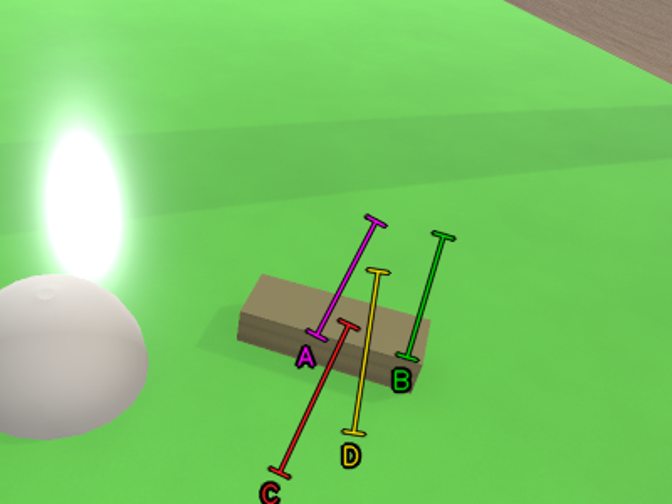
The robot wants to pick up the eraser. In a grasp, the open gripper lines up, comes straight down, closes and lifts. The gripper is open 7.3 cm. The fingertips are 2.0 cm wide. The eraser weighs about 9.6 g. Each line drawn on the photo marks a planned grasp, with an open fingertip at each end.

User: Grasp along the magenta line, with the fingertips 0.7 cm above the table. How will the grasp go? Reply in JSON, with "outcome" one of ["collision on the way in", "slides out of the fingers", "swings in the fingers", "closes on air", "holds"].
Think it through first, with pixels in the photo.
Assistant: Open fingertips: [316, 335] and [375, 221]
Way in: a finger hits the eraser at [293, 319].
Answer: {"outcome": "collision on the way in"}
